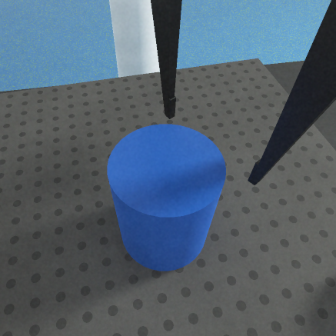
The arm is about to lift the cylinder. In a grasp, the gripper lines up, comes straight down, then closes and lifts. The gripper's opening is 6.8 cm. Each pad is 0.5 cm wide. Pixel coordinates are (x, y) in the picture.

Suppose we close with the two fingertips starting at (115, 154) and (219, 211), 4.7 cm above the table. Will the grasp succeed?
Yes.
